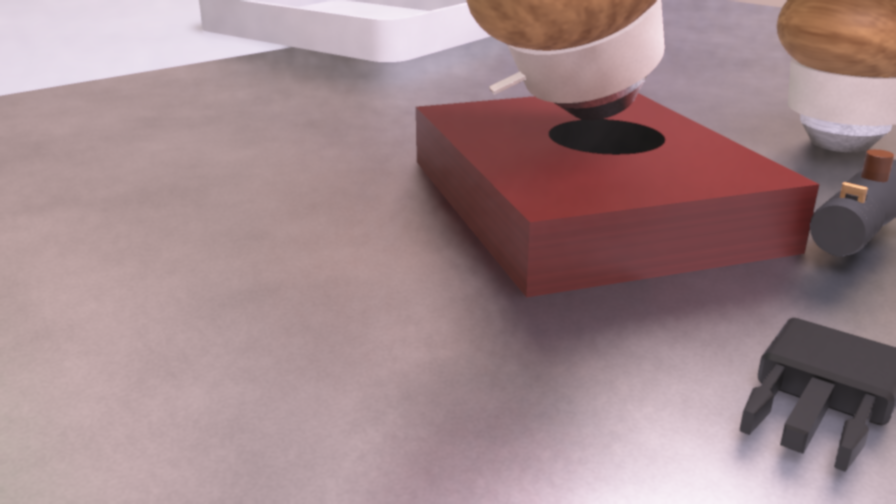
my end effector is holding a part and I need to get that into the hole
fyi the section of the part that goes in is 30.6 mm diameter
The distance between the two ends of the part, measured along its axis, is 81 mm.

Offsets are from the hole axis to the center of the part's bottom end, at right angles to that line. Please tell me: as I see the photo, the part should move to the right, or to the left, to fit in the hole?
To the right
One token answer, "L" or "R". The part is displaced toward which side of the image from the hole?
L
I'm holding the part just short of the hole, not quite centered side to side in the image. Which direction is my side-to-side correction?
Rightward.
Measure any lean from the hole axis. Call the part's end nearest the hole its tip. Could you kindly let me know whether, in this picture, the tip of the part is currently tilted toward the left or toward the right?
The tip is tilted toward the right.
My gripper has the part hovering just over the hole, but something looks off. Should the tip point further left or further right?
Further left.
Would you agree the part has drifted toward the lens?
No
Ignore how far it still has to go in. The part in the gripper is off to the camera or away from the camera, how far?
Away from the camera, 4 mm.
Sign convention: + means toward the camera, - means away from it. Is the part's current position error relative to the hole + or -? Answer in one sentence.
The error is -.
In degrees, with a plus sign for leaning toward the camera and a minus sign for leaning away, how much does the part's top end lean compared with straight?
+17°
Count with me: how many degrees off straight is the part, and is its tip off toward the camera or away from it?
17 degrees, away from the camera.
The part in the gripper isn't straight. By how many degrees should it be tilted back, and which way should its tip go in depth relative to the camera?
17°, tip toward the camera
